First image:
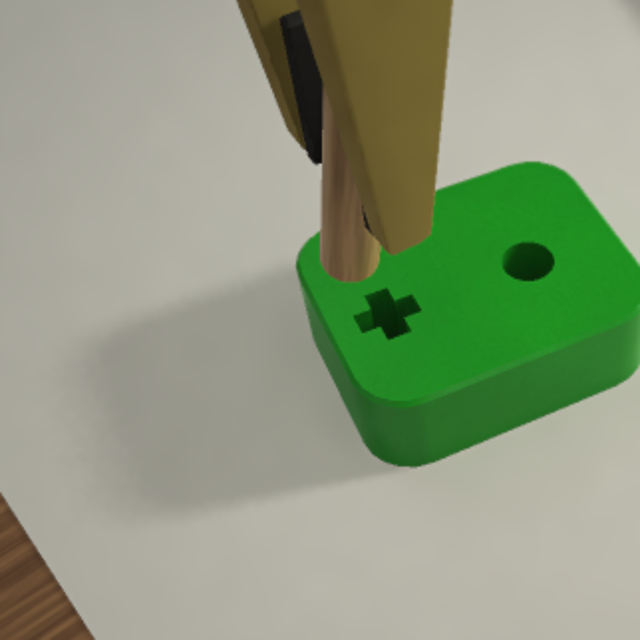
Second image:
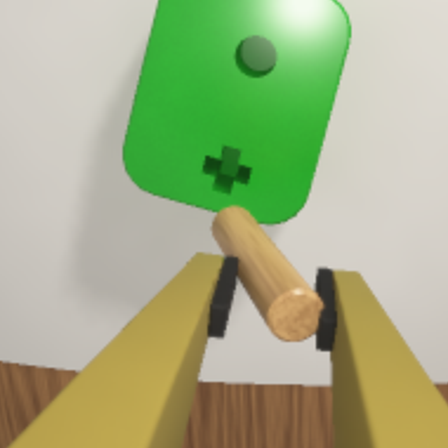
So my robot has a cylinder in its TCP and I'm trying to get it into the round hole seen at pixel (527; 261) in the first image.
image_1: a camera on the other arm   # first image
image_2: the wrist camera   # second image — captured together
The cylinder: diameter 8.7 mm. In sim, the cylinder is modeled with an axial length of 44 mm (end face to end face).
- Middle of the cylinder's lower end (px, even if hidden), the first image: (349, 258)
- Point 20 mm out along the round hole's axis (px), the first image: (527, 176)
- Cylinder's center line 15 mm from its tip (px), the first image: (353, 206)
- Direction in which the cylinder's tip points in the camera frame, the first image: [-0.19, 0.41, 0.89]
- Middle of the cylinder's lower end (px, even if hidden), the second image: (232, 226)
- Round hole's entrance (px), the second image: (255, 56)
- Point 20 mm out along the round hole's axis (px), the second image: (249, 64)
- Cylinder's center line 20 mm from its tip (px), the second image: (257, 261)
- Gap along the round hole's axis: 20.7 mm
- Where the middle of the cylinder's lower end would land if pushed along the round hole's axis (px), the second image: (240, 199)
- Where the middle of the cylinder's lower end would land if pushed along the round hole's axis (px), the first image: (365, 345)
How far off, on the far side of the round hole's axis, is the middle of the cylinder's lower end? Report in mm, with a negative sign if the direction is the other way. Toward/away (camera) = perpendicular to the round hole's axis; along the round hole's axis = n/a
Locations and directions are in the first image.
-15.5
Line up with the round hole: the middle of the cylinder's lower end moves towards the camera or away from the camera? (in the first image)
Away
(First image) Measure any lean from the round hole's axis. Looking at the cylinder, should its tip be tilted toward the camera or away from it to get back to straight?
toward
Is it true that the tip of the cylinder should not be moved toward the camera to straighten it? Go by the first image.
No
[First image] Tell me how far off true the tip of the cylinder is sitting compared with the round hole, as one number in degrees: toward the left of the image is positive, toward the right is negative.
9°
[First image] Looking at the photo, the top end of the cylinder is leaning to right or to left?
right
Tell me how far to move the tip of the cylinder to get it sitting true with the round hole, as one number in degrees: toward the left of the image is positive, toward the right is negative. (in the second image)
-17°
